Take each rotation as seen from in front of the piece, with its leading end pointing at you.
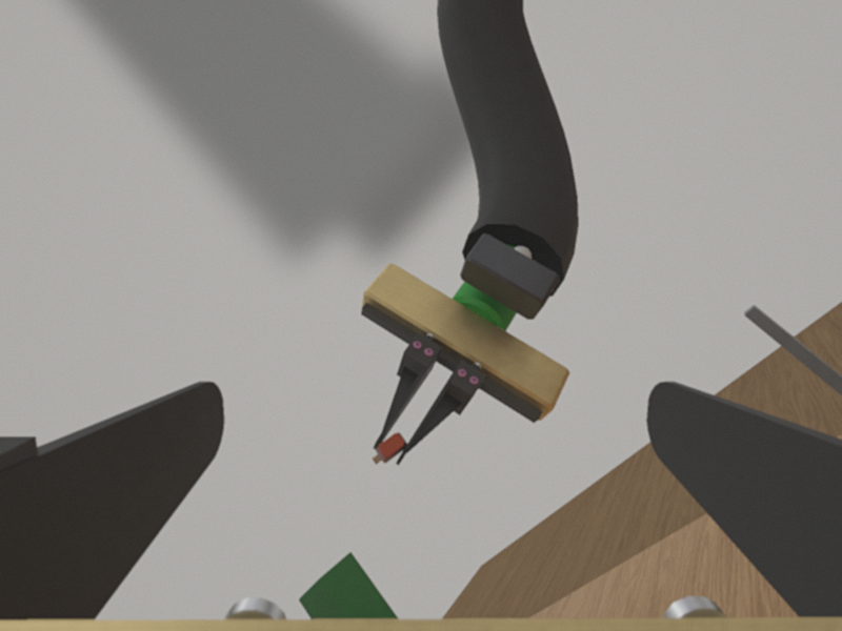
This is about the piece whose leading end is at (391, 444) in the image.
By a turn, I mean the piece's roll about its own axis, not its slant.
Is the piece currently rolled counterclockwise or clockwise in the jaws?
clockwise
